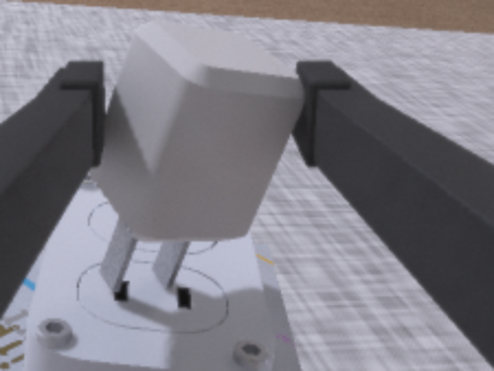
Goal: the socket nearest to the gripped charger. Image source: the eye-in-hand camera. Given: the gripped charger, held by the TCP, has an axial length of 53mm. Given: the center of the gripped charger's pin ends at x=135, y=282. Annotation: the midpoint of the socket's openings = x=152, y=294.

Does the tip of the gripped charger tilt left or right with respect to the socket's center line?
left

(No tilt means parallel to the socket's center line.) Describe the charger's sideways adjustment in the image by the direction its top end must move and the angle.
Left, 11.5°

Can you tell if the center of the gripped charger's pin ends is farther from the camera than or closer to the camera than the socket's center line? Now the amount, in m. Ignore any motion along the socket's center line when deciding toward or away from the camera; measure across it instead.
farther, 0.0011 m

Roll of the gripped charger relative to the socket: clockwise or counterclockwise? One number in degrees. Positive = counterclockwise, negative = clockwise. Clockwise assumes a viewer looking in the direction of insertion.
29.5

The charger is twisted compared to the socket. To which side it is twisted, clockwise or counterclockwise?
Counterclockwise

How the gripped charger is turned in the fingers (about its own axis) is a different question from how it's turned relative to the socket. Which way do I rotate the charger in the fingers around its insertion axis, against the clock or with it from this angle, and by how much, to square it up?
With the clock, 28.8°

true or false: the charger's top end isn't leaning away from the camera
true
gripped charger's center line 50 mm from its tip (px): x=220, y=61
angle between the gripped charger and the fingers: 86.0°
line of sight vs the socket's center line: 57.4°
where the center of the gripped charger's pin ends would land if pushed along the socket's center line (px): x=134, y=288
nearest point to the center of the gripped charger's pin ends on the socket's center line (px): x=153, y=287
